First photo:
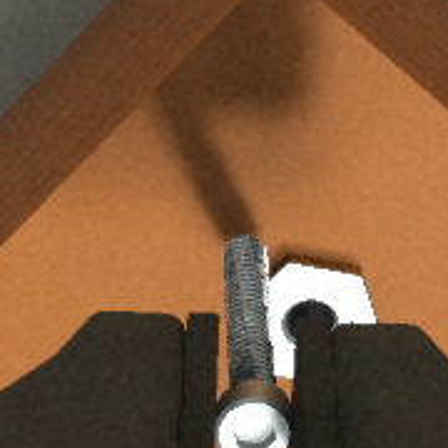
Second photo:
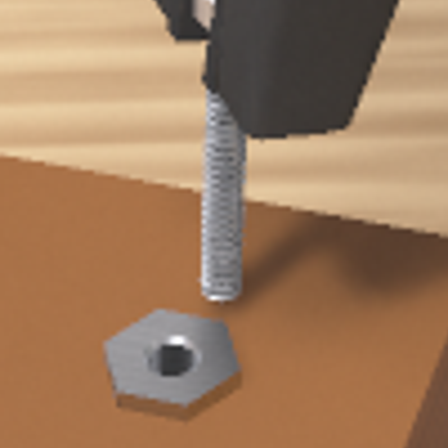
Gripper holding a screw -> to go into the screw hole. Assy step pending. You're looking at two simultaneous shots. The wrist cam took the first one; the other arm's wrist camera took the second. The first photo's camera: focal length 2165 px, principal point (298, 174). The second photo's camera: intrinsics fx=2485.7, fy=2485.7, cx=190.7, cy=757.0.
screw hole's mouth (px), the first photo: (310, 324)
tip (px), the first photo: (245, 252)
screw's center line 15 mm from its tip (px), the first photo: (250, 351)
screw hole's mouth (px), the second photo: (171, 356)
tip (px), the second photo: (220, 289)
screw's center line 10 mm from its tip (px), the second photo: (224, 177)
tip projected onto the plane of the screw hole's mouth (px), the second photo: (220, 292)
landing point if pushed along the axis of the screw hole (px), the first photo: (244, 251)
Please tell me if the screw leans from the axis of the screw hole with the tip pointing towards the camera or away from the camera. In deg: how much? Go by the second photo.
1° towards
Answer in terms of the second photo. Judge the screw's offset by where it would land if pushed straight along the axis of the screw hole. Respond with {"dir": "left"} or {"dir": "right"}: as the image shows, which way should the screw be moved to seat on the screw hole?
{"dir": "left"}
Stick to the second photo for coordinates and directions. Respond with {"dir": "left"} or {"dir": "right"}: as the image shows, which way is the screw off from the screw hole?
{"dir": "right"}
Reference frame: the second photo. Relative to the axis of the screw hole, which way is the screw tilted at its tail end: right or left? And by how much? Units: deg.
4° right
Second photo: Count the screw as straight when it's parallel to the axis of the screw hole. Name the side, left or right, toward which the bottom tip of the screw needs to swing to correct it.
right
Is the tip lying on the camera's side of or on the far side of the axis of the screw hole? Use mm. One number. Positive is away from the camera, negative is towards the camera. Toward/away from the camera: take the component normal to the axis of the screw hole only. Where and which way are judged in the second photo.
6
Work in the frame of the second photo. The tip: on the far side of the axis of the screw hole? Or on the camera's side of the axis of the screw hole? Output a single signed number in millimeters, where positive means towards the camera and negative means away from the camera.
-6
